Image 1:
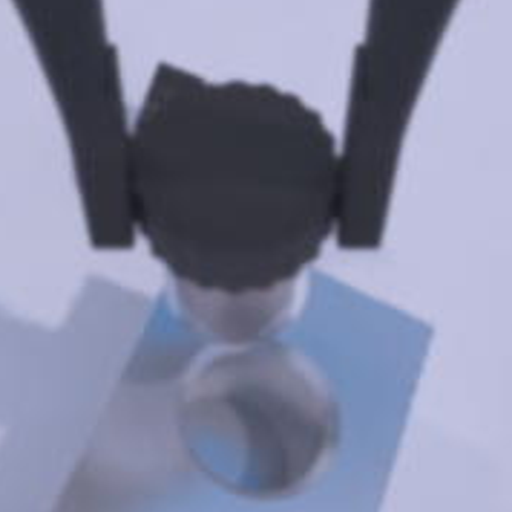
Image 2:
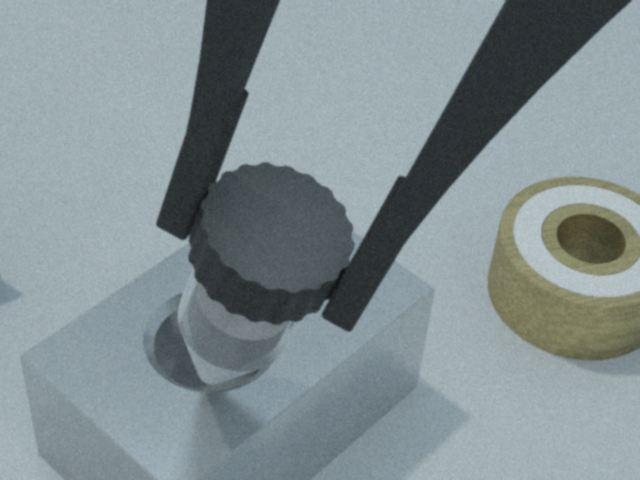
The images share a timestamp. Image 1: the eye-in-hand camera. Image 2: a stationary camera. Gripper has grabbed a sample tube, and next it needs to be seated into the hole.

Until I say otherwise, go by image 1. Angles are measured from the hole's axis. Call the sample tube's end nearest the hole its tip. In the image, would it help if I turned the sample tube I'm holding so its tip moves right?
No

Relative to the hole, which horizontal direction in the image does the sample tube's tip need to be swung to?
Left

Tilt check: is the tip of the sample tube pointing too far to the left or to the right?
right

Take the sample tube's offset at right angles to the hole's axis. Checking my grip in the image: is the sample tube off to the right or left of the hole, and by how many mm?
Left, 5.1 mm

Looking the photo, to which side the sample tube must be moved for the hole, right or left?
Right

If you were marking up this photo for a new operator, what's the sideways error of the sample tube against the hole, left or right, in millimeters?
Left, 5.1 mm

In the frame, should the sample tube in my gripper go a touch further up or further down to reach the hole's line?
down

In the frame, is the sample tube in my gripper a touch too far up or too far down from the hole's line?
up

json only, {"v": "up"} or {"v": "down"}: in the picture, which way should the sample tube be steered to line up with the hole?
{"v": "down"}
